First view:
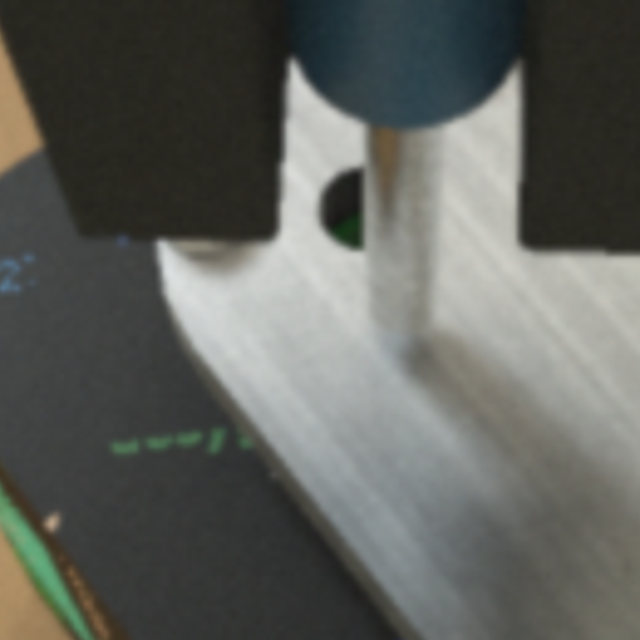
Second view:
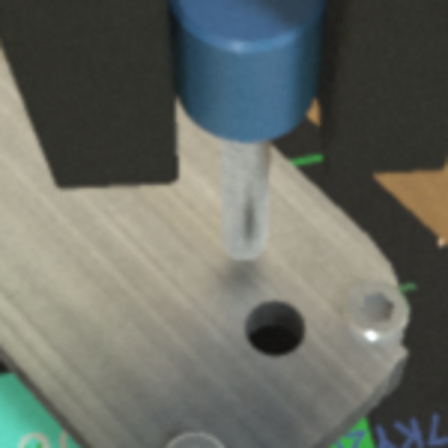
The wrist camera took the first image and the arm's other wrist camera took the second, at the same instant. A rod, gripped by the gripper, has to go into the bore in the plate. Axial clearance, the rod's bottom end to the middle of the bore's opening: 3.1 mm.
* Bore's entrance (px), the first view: (364, 208)
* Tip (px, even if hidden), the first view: (402, 304)
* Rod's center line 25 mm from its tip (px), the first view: (405, 74)
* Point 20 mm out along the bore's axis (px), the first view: (355, 39)
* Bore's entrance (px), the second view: (275, 328)
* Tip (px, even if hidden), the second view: (244, 242)
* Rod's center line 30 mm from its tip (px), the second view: (246, 72)
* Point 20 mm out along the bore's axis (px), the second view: (284, 227)
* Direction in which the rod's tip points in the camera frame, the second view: [0.00, 0.41, 0.91]
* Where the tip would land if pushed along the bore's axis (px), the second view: (243, 257)
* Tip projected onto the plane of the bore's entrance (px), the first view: (402, 325)
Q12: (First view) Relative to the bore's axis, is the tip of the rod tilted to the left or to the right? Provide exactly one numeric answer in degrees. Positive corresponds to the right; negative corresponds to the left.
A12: -1
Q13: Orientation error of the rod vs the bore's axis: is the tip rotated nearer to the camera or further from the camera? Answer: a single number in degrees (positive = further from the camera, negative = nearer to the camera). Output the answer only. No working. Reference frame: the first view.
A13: -2
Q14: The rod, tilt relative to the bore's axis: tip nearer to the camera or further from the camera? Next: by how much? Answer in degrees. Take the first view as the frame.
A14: Nearer, 2 deg
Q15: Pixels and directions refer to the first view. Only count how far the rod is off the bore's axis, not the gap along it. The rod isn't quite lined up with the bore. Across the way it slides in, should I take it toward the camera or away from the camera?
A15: away
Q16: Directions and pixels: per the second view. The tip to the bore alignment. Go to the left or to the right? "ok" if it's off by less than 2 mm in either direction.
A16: Right
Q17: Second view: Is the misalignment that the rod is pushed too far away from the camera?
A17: Yes
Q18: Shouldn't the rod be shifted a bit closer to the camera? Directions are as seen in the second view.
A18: Yes
